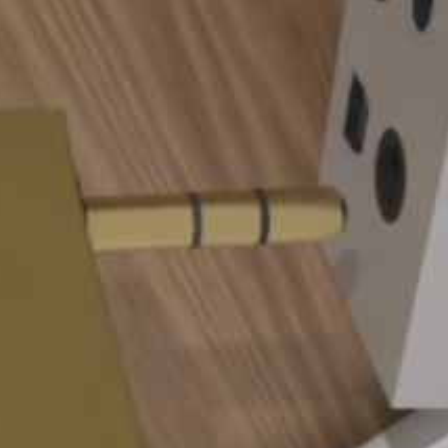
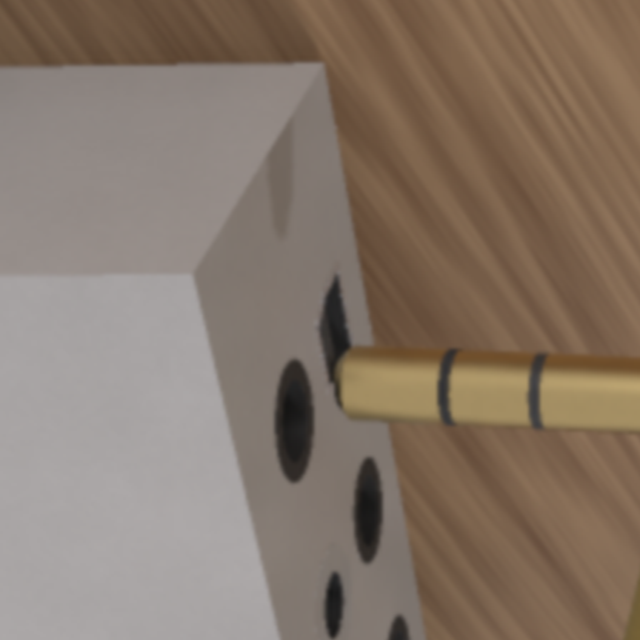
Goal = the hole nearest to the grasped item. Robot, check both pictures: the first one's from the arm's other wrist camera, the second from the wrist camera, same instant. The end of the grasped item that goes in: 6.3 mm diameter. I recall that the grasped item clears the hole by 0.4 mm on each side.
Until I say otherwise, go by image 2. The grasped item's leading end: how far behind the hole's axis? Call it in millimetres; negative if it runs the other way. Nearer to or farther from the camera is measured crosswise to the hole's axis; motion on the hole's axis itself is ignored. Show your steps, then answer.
Image 2: leading end at (343, 382), hole at (294, 421)
Image 1: leading end at (340, 212), hole at (390, 175)
Let g be the gap along the axis, d the offset away from image 2's camera, and s the offset downward in image 2
s ≈ -3.2 mm
In image 2 it looks 3.9 mm out along the axis: 0.95 g + 0.3 d = 3.9
In image 1 it looks 4.1 mm across the axis (down is positive): -0.9 d - 0.44 s = 4.1
Solving: g = 5.0 mm, d = -3.0 mm
=> -3.0

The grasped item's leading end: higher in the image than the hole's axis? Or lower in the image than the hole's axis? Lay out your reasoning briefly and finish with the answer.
Leading end at (343, 382), hole at (294, 421)
Gap along the axis ≈ 5.1 mm
Pushed straight in, it lands at (283, 382)
Its miss has a component of 38.4 px toward the top of the picture
Scale that way ≈ 11.84 px/mm
Offset = 38.4 / 11.84 = 3.2 mm
=> Higher

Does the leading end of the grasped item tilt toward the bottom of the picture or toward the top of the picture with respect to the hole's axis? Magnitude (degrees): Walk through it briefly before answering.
Leading end at (343, 382)
20 mm back along its center line: (578, 392)
If it were straight, that would be at (582, 380)
The difference has a component of 12.3 px toward the bottom of the picture
At about 12.08 px/mm, that's 12.3 / 12.08 = 1.0 mm
Its rear end leans asin(1.0 / 20) = 3° that way, so its leading end points toward the top of the picture
=> Up, 3 deg

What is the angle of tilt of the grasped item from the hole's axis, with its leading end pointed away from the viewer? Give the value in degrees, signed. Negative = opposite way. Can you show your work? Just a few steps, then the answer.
Leading end at (343, 382)
20 mm back along its center line: (578, 392)
If it were straight, that would be at (582, 380)
The difference has a component of 2.4 px toward the viewer
At about 1.75 px/mm, that's 2.4 / 1.75 = 1.4 mm
Its rear end leans asin(1.4 / 20) = 4° that way, so its leading end points away from the viewer
=> +4

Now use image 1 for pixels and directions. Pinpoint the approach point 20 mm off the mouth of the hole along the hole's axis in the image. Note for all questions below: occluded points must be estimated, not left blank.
(208, 177)

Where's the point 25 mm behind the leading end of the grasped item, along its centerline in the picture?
(119, 223)

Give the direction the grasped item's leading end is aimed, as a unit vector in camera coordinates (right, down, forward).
[1.00, -0.05, 0.05]

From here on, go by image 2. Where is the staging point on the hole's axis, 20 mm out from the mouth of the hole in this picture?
(528, 419)

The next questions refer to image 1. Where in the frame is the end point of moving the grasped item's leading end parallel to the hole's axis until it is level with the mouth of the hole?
(385, 212)
